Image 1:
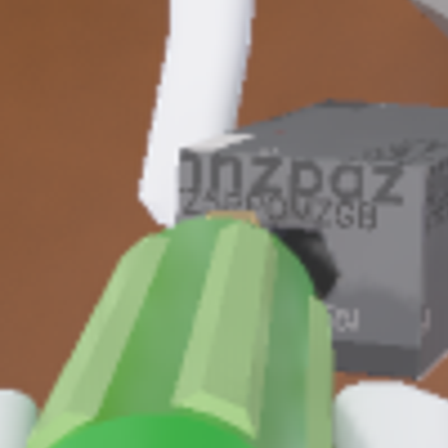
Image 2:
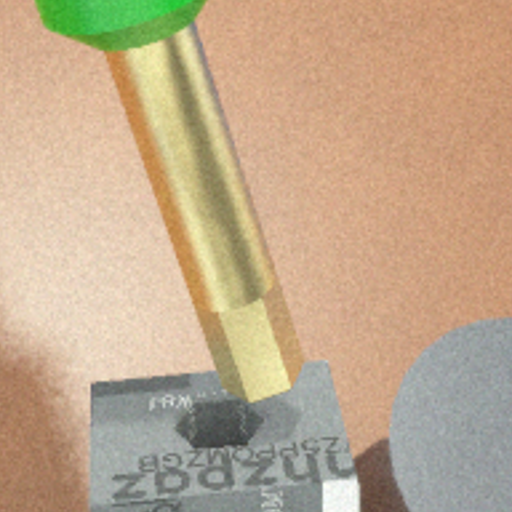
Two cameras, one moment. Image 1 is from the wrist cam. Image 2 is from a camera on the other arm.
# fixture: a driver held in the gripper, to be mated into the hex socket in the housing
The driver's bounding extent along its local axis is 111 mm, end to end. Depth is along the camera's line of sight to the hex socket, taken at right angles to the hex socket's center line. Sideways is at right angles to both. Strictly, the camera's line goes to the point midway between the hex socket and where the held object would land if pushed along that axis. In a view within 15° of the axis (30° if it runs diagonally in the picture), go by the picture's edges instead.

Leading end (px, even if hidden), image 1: (231, 249)
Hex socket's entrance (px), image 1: (293, 271)
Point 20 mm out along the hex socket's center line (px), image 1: (232, 306)
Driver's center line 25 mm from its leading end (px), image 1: (221, 295)
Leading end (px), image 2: (265, 379)
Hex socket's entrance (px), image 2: (218, 420)
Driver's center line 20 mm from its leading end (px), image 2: (200, 186)
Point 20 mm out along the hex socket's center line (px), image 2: (206, 224)
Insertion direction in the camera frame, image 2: [0.04, 0.93, 0.36]
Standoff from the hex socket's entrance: 5 mm
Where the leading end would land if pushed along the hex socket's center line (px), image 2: (268, 430)
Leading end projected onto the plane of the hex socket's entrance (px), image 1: (248, 241)
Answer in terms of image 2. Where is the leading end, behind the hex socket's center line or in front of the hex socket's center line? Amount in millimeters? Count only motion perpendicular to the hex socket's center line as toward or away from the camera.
2 mm in front
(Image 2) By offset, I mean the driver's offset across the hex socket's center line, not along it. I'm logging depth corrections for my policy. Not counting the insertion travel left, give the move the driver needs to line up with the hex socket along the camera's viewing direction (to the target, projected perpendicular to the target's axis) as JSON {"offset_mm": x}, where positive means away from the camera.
{"offset_mm": 2}
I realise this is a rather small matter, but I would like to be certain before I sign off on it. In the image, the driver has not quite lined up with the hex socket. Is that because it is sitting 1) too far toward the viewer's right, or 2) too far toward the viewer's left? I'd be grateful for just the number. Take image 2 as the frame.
1
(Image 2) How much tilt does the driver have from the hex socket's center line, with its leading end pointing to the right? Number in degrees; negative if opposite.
14
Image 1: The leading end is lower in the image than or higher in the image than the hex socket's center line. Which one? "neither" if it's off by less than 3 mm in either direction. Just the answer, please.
Higher
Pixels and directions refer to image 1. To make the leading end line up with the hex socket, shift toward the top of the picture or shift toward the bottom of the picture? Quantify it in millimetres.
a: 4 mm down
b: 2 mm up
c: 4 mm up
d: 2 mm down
a
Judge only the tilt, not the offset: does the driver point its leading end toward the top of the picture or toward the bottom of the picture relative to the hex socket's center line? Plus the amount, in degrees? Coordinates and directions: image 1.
7 degrees up
